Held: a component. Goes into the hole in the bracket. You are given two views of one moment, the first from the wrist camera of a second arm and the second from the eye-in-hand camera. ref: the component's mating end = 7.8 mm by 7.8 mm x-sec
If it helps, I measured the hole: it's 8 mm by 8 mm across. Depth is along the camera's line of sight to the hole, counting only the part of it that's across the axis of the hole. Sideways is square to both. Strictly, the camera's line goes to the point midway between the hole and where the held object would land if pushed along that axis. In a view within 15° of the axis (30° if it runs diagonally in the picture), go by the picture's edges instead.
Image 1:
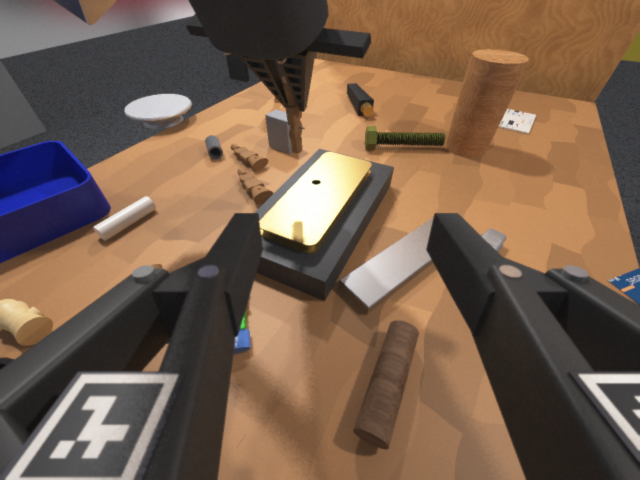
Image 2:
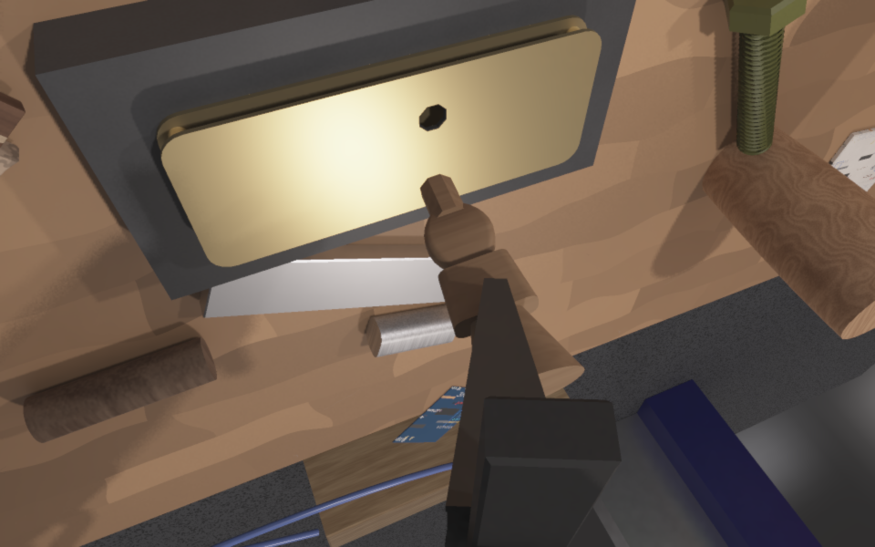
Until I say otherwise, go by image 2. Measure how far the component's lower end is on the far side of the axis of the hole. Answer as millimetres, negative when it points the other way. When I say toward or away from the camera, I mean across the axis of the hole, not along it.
-14.5
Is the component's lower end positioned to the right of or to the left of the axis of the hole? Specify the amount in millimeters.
9.0 mm left
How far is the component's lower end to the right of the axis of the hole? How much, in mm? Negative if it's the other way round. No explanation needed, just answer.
-9.0
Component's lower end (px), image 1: (297, 150)
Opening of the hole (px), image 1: (316, 182)
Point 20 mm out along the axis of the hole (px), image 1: (316, 162)
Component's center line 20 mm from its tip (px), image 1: (295, 126)
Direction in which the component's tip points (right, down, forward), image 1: [0.01, 0.64, 0.77]
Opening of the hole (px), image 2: (432, 118)
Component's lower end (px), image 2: (435, 186)
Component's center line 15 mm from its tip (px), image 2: (457, 232)
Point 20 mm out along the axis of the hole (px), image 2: (462, 160)
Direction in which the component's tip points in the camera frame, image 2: [-0.32, -0.76, 0.56]
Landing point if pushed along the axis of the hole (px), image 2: (383, 102)
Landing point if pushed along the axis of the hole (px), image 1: (299, 187)
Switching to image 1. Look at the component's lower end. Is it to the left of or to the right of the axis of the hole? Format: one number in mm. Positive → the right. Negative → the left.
-15.2
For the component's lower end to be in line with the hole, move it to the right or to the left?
Right
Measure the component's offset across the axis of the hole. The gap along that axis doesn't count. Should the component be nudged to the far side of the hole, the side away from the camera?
Yes
